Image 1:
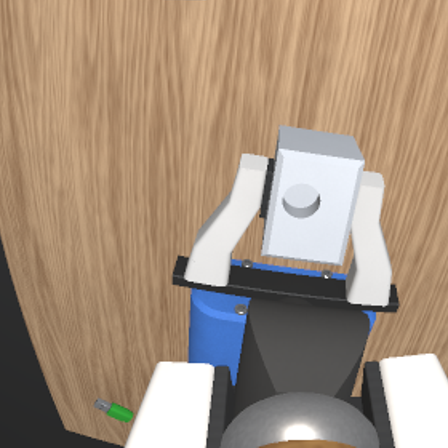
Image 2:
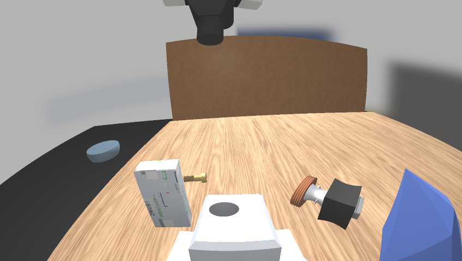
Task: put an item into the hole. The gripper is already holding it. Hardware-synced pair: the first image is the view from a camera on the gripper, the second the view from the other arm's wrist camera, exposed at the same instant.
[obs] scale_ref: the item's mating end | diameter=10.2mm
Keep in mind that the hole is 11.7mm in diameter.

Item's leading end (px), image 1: (291, 318)

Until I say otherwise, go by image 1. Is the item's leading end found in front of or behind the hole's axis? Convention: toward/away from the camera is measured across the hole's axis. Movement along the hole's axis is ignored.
In front

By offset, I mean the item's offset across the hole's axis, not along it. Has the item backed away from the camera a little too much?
No
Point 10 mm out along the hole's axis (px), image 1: (302, 214)

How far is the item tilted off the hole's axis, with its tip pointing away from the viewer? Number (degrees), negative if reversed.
4

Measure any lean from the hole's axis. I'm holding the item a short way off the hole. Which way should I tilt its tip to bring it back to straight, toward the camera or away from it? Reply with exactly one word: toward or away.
toward
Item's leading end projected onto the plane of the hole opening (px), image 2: (213, 207)
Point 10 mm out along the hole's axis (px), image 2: (223, 185)
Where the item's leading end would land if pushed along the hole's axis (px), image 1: (288, 194)
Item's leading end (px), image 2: (210, 39)
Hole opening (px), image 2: (224, 208)
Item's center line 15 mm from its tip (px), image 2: (211, 10)
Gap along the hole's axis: 6.45 cm

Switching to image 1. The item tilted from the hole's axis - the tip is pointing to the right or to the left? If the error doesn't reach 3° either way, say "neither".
neither
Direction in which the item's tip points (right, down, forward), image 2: [0.01, 1.00, 0.01]
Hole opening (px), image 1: (301, 201)

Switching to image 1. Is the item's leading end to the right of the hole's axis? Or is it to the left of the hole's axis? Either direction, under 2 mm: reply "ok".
Left

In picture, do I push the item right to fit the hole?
Yes
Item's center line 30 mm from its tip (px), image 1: (298, 424)
